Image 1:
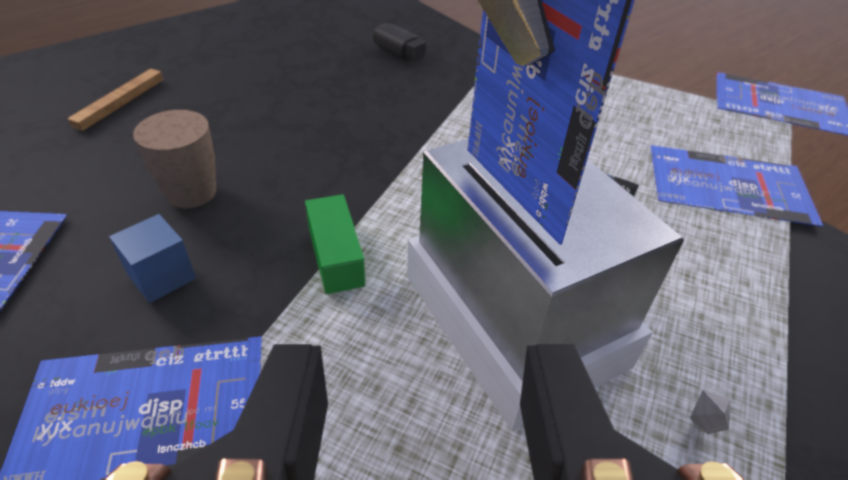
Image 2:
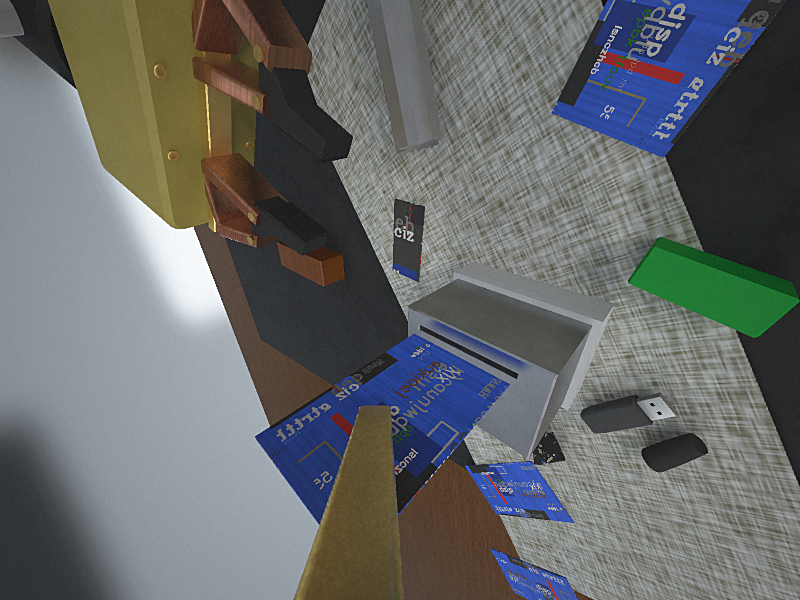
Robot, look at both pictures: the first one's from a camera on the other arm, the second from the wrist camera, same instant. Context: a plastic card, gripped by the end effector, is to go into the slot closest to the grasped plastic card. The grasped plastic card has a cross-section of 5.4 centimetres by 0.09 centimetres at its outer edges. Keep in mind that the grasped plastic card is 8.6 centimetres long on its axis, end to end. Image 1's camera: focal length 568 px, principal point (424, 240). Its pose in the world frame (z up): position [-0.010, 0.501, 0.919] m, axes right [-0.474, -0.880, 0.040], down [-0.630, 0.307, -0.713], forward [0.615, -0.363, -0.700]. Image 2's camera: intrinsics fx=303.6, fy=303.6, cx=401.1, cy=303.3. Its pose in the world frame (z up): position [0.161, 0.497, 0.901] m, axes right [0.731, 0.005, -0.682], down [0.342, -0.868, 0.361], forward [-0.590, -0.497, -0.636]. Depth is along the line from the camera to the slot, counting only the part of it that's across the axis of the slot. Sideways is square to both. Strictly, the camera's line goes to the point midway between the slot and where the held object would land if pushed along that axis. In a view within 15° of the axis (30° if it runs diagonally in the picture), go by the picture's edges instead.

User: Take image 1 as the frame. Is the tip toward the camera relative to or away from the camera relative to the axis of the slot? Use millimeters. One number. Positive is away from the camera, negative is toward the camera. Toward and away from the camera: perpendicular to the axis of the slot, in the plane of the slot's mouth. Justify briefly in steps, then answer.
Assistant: Image 1: tip at (510, 193), slot at (508, 209)
Image 2: tip at (457, 356), slot at (462, 349)
Let g be the gap along the axis, d the offset away from image 1's camera, and s the offset to the right in image 1
s ≈ -0.5 mm
In image 1 it looks 5.3 mm out along the axis: 0.76 g + 0.65 d = 5.3
In image 2 it looks 0.9 mm across the axis (down is positive): 0.99 d - 0.16 s = 0.9
Solving: g = 6.3 mm, d = 0.8 mm
So: 0.8
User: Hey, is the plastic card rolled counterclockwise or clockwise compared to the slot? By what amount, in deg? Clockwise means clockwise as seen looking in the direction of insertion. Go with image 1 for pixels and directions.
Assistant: 0°
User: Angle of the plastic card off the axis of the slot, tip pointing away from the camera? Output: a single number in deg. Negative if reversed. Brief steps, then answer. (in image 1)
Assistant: If it were straight, the plastic card would be seen about 51° from end-on
It's seen about 51° from end-on
Its rear end leans 51 - 51 = 0°
So: 0
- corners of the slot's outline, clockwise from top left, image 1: (462, 165), (469, 163), (564, 262), (556, 265)
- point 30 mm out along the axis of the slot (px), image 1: (523, 135)
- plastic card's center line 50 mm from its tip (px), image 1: (537, 51)
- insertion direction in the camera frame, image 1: [-0.04, 0.71, 0.70]
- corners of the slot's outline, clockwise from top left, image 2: (419, 325), (517, 374), (516, 379), (419, 329)
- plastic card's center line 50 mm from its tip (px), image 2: (381, 419)
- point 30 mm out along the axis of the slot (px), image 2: (424, 381)
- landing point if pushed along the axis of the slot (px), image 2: (464, 350)
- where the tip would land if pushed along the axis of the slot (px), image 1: (507, 207)
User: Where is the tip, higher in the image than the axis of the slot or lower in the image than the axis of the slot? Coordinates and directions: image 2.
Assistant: lower
